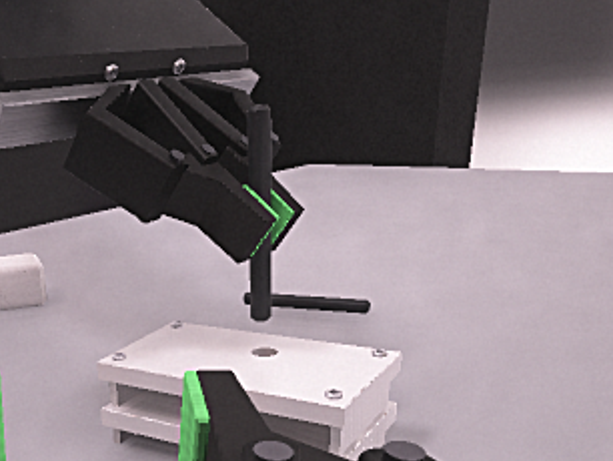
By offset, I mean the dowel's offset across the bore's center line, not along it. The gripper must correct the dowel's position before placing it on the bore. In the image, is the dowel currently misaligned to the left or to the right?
To the left
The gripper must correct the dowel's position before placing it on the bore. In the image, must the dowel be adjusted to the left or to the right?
To the right
